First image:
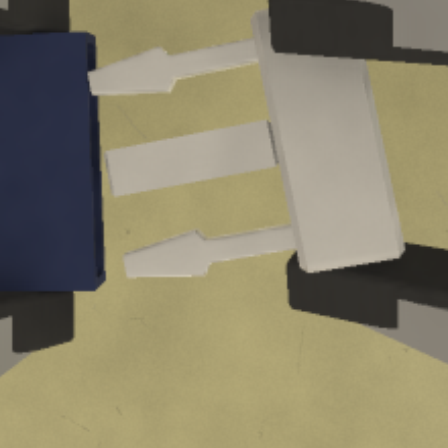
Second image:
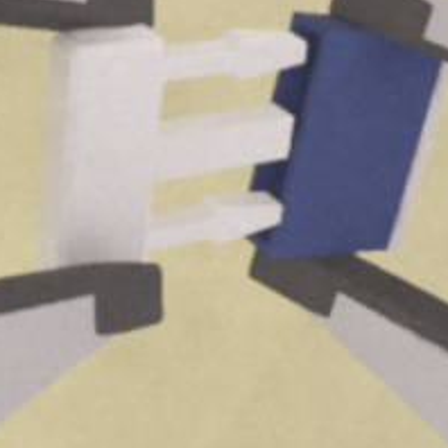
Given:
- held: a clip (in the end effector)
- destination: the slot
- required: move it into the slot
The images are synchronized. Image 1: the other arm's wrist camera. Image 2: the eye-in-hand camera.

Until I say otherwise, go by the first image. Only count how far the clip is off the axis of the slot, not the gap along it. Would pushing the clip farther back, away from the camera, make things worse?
No

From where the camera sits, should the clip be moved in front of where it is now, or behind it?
behind

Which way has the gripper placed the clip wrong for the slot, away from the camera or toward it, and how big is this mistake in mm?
Toward the camera, 3 mm.

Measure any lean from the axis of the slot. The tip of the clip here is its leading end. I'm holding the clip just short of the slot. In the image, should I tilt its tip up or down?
Up

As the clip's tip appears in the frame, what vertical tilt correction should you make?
Tip tilted up

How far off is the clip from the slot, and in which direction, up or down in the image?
2 mm down

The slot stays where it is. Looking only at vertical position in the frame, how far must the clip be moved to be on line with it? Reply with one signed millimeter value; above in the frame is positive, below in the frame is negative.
+2 mm

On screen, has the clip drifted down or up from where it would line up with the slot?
Down
